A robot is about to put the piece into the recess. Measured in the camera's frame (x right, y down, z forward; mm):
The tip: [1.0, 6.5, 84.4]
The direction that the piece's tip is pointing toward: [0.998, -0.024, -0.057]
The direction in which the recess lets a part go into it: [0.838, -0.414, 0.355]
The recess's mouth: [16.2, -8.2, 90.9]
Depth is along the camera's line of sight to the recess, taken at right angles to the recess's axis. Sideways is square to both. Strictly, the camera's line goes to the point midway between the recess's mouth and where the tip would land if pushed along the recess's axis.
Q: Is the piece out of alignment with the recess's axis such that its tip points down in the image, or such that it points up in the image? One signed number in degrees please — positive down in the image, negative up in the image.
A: 26
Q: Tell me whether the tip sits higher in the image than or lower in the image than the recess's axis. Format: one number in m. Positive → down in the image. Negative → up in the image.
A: 0.0064
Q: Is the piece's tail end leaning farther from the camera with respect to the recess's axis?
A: yes
